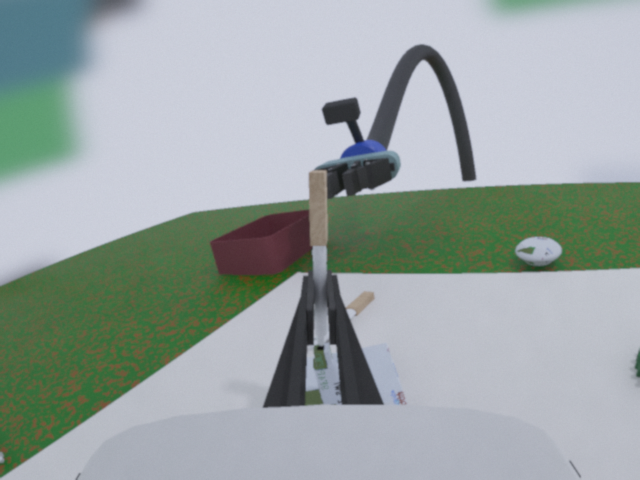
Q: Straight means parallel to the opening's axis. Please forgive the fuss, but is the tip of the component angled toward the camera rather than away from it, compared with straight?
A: No
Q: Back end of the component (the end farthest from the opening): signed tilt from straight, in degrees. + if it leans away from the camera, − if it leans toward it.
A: -2.7°
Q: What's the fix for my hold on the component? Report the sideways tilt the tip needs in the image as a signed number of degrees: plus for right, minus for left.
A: 10.0°
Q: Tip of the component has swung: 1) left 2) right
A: 1
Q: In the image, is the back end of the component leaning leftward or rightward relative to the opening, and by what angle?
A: Rightward, 10.0°
